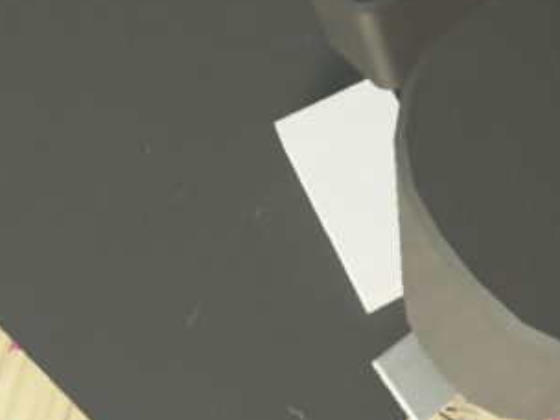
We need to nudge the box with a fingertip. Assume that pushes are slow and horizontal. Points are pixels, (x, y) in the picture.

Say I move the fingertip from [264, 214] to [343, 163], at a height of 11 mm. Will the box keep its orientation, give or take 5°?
No
